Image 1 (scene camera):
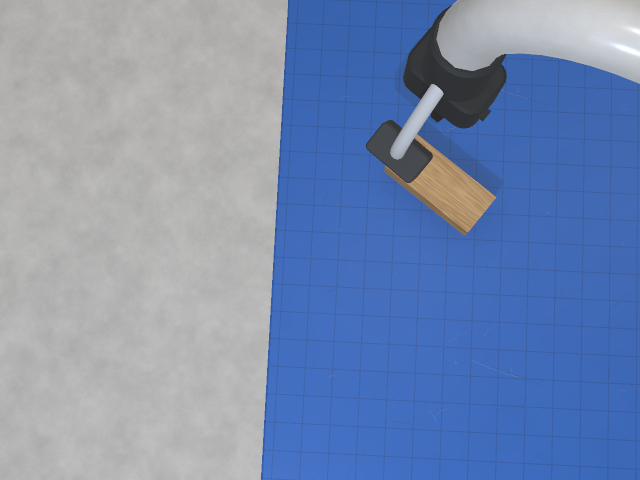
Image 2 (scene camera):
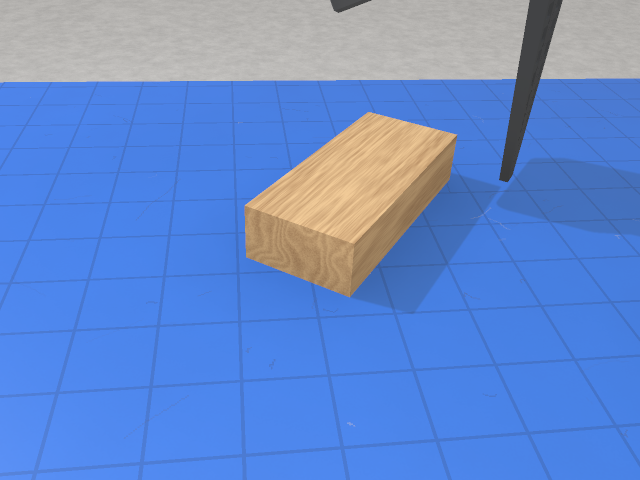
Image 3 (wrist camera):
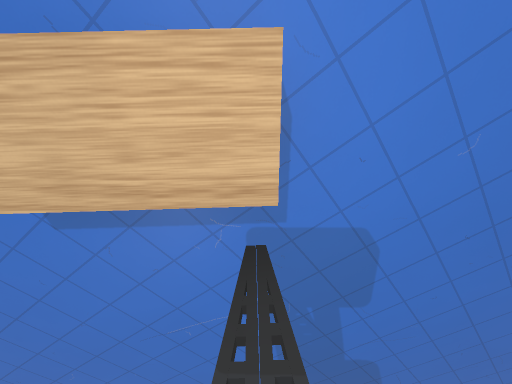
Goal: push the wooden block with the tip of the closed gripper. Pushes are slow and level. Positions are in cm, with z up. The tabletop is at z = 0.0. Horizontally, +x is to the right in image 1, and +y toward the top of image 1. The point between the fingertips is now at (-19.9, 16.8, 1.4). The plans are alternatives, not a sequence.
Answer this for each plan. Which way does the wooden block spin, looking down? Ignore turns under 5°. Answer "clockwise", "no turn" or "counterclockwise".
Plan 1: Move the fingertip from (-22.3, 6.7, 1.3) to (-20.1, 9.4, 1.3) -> no turn
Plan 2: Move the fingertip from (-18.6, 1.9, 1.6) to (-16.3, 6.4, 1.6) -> counterclockwise
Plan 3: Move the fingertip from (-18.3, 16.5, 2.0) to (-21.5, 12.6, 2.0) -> counterclockwise
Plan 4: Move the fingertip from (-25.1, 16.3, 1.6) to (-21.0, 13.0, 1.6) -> clockwise
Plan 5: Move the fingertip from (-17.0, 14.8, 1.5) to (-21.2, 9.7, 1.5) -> counterclockwise
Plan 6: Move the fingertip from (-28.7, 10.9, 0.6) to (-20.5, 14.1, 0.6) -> clockwise
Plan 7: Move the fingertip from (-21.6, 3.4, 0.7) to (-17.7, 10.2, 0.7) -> counterclockwise
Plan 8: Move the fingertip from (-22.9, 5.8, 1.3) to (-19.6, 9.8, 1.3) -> no turn
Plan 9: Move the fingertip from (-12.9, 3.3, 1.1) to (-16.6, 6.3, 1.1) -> no turn
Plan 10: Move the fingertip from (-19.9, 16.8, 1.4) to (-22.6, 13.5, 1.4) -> counterclockwise
